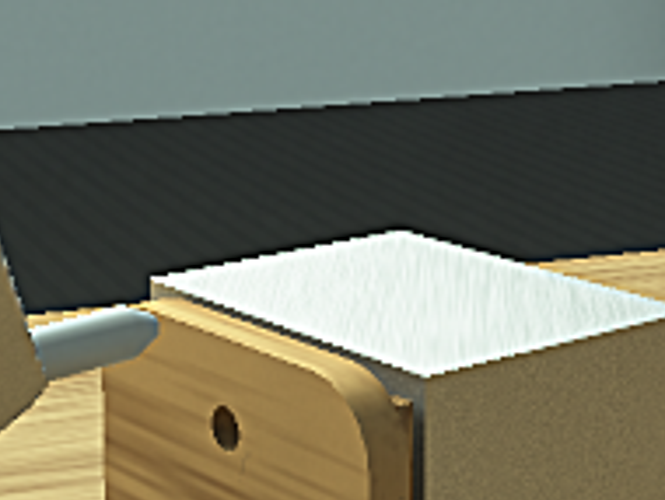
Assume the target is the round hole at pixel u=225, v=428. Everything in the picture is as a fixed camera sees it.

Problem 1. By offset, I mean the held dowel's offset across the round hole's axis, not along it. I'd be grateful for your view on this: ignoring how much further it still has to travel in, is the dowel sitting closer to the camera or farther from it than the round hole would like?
closer
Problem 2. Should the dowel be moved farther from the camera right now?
Yes
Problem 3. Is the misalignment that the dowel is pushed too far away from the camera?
No
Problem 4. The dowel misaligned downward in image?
No
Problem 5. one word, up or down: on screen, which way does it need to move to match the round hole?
down
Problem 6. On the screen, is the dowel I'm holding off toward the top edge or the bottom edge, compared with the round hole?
top
